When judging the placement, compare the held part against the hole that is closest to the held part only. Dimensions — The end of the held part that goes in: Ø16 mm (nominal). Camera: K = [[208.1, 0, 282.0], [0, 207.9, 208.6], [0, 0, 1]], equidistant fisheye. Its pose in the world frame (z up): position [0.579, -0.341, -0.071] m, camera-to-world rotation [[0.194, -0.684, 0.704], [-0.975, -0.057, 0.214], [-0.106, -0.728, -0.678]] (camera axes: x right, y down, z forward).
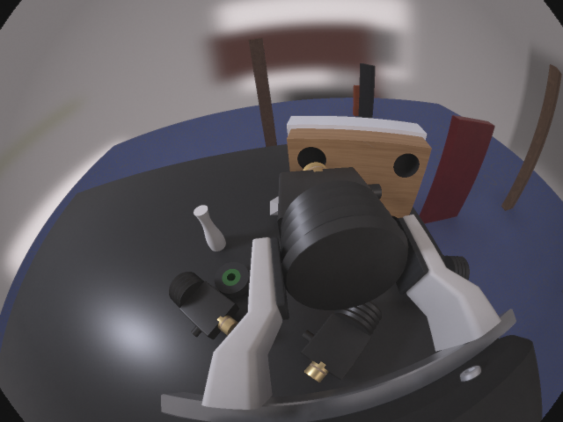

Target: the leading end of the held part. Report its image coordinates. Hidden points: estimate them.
x=315, y=174
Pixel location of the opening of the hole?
x=311, y=159
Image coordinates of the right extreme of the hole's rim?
x=326, y=162
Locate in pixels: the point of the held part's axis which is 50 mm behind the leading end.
x=332, y=224
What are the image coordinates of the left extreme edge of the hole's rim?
x=297, y=157
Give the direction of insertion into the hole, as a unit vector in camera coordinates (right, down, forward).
[0.19, -0.68, 0.70]
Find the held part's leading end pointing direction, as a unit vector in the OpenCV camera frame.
[0.00, -0.53, 0.85]
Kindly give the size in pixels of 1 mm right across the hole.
1.6
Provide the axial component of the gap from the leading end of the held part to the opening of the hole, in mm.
11 mm
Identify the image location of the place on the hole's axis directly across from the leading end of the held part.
x=310, y=169
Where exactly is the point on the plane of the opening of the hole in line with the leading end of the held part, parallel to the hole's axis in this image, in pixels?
x=316, y=164
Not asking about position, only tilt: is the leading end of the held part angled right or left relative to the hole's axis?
left
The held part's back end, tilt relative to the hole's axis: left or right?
right
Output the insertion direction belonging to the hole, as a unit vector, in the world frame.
[1.00, 0.00, 0.00]
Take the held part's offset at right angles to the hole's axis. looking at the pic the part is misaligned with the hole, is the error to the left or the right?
to the right
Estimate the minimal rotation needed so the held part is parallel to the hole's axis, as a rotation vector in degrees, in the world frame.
[0, -11, -12]
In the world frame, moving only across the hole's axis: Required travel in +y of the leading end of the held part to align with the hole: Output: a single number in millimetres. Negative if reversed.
3
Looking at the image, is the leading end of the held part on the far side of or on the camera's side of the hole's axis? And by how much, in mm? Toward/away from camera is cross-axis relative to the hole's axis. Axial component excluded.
far side, 3 mm
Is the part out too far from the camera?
Yes
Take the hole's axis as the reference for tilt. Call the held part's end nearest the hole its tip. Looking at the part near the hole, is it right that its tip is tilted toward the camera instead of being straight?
No
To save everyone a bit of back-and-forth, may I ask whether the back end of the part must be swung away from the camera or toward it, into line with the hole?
Away
